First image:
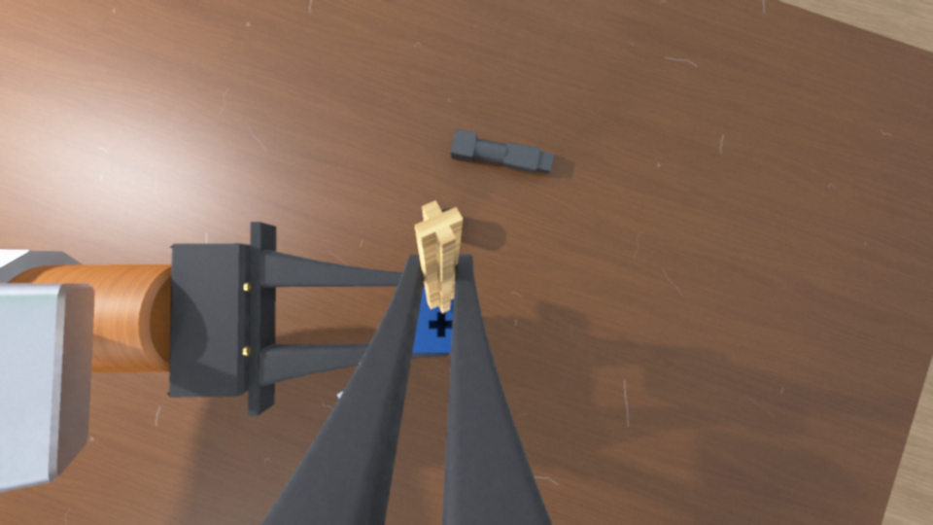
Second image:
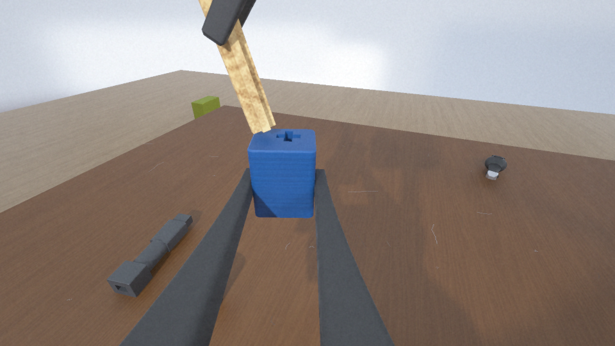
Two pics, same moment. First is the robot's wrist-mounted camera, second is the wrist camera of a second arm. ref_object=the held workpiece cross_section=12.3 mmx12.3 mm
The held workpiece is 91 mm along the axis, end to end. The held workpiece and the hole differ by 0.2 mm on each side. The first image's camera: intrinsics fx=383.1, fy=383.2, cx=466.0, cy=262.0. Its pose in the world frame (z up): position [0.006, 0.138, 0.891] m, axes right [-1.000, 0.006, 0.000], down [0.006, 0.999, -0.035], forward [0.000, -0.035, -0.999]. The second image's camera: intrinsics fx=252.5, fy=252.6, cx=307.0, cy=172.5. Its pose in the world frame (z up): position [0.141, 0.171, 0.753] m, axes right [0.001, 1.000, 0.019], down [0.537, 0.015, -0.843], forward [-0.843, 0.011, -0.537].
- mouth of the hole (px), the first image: (441,324)
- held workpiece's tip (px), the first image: (440,300)
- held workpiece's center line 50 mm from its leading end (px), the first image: (439,269)
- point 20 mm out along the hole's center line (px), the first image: (437,330)
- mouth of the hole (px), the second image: (288,136)
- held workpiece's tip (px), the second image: (263,128)
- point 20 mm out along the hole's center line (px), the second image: (287,97)
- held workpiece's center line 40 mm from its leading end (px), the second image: (232,44)
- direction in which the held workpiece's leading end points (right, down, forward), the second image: [0.27, 0.84, 0.47]
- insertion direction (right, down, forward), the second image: [-0.02, 0.84, 0.54]
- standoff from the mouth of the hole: 0.38 cm
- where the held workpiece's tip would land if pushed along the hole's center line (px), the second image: (264,135)
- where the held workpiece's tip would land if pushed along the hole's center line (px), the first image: (441,299)

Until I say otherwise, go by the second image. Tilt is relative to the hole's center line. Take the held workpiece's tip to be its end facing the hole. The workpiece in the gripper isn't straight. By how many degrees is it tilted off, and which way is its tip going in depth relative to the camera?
6°, tip toward the camera

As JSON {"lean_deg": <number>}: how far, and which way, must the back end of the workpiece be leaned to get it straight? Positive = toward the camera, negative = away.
{"lean_deg": 6}

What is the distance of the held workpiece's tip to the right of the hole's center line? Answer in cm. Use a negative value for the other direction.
-1.25

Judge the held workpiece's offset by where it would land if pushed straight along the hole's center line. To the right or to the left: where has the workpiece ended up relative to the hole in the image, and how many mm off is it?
To the left, 12.5 mm

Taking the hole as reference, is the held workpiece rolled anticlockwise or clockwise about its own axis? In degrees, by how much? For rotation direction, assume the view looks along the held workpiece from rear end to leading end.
anticlockwise, 26 degrees

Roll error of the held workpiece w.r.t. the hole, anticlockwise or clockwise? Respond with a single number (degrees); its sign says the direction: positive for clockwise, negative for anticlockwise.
-26

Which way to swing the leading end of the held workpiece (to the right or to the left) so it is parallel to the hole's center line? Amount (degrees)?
left, 16 degrees

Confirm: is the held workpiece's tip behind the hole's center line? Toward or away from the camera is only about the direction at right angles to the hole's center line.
yes

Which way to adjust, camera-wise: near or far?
Near.

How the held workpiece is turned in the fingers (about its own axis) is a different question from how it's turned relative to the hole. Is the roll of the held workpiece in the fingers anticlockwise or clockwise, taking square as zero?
anticlockwise
